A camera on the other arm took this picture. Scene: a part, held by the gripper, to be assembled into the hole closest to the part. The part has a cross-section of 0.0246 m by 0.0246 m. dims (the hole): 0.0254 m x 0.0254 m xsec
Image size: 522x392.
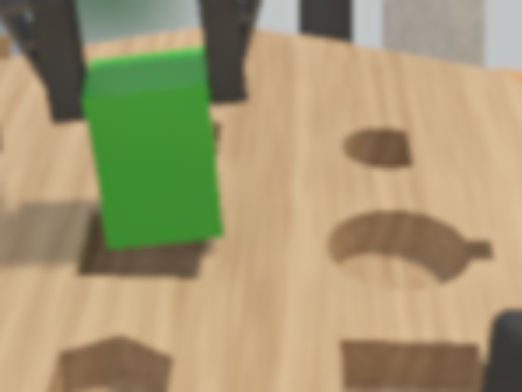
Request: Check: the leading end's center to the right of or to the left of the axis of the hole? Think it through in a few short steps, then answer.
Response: Leading end at (166, 216), hole at (142, 241)
Gap along the axis ≈ 2.1 mm
Pushed straight in, it lands at (166, 224)
Its miss has a component of 24.7 px to the right
Scale that way ≈ 4.59 px/mm
Offset = 24.7 / 4.59 = 5.4 mm
Answer: right
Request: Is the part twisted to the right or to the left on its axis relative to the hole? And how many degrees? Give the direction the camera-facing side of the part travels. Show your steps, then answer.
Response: Across its leading end, its midline runs from (110, 222) to (222, 210)
Matched to the hole, that would run from (111, 219) to (222, 213)
So it's rolled about 7° to the right
Answer: 7° right
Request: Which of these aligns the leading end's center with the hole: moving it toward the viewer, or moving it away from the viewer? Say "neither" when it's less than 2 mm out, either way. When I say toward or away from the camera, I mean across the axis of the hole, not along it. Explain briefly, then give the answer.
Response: Leading end at (166, 216), hole at (142, 241)
Gap along the axis ≈ 2.1 mm
Pushed straight in, it lands at (166, 224)
Its miss has a component of 15.6 px away from the viewer
Scale that way ≈ 2.46 px/mm
Offset = 15.6 / 2.46 = 6.3 mm
Answer: toward
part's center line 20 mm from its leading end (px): (154, 132)
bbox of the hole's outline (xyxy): [74, 209, 206, 276]
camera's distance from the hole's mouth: 23.0 cm
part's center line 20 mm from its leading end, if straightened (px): (161, 135)
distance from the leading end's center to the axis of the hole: 8.3 mm
